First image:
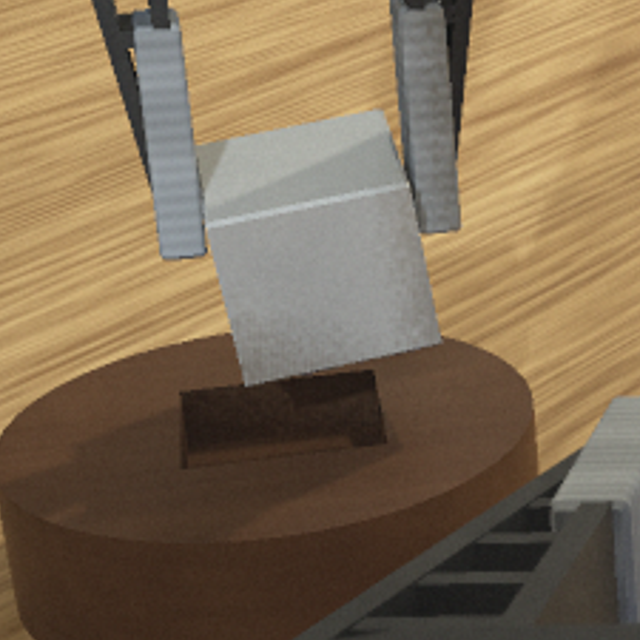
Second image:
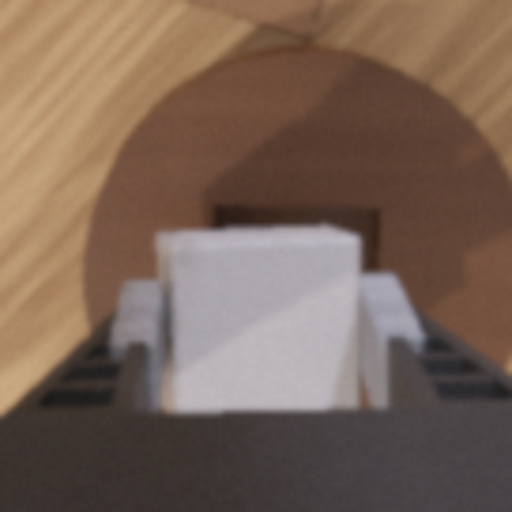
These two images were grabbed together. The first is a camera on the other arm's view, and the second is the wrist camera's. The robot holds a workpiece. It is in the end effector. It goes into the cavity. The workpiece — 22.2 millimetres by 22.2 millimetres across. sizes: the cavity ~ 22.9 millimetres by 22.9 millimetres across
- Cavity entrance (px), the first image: (281, 417)
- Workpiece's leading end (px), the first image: (333, 324)
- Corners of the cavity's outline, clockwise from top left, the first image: (179, 391), (373, 369), (387, 444), (180, 469)
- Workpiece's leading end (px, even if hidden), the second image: (243, 314)
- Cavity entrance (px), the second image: (293, 289)
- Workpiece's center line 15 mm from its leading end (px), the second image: (260, 330)
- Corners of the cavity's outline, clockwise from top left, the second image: (212, 205), (381, 207), (373, 372), (208, 369)
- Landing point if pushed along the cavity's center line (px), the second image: (240, 297)
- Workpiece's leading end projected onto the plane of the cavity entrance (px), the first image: (343, 405)

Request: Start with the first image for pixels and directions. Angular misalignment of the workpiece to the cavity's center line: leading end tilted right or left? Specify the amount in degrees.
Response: 5° right

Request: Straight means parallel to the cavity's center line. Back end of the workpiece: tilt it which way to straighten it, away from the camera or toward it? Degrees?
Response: Away from the camera, 6°

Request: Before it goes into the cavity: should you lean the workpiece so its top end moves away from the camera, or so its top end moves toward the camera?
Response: away

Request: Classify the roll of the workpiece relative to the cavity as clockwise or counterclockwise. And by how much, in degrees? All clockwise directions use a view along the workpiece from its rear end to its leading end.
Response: 3° counterclockwise

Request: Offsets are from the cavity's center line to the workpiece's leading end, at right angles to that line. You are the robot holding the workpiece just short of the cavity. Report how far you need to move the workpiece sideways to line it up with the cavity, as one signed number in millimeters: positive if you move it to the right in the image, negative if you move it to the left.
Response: -7 mm

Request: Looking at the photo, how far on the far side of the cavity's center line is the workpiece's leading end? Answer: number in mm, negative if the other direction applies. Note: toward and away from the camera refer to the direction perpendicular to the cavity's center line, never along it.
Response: 1

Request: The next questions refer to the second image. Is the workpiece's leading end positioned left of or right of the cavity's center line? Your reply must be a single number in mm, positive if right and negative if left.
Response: -7
